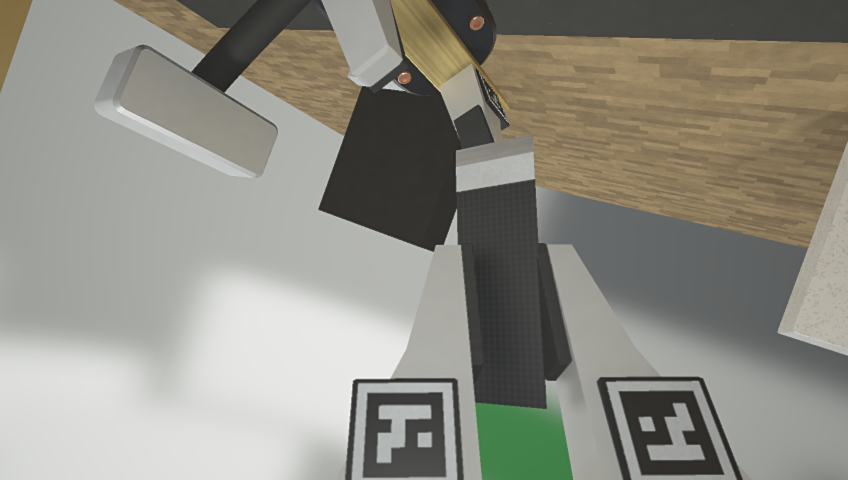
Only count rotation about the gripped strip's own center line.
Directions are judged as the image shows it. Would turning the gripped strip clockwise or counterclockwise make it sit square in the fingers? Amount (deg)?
clockwise, 30°
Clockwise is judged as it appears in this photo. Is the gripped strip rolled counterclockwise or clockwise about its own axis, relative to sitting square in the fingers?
counterclockwise
